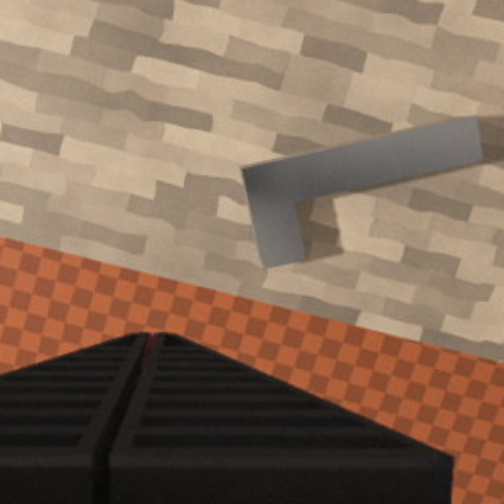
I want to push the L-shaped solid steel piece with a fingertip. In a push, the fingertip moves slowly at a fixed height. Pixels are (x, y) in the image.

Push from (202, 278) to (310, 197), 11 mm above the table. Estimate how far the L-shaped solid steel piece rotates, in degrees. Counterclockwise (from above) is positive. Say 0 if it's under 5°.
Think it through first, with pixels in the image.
In the image, it goes mostly right.
The center of mass is at (339, 177).
The push's line passes through the center of mass.
Pushing right, through the center of mass, slides it with almost no turn.
Answer: 0
